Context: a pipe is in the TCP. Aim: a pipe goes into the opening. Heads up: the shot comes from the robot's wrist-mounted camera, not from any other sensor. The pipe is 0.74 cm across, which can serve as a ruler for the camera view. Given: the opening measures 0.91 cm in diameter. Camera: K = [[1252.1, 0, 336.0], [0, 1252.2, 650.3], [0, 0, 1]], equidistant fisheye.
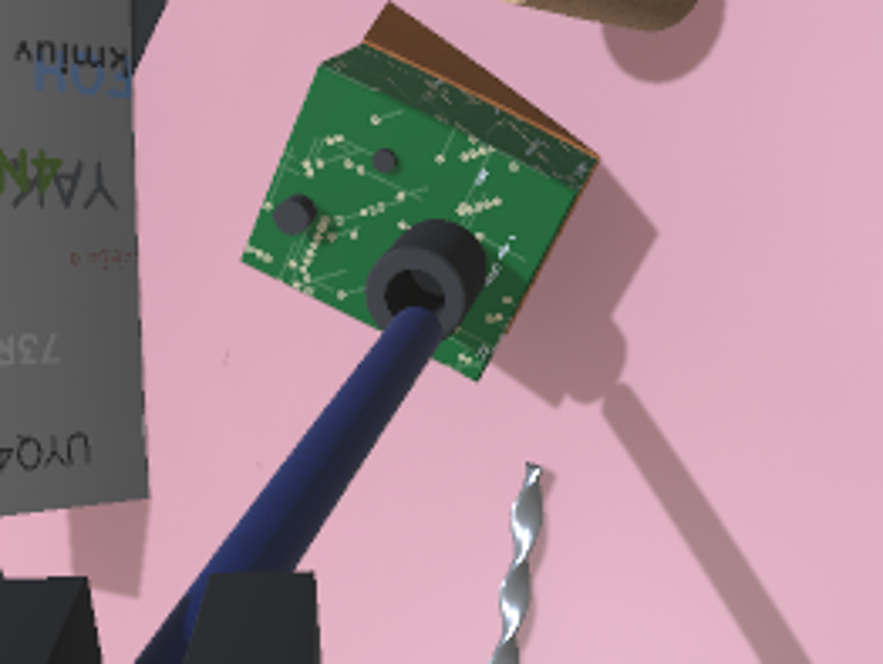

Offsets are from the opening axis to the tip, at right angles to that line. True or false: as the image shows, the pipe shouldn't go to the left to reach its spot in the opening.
False
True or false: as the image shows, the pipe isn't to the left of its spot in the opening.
True
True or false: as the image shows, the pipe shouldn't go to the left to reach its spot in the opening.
False
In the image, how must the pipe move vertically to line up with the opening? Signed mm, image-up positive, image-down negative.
+2.4 mm
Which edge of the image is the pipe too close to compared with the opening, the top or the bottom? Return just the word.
bottom
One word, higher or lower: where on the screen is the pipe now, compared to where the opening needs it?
lower
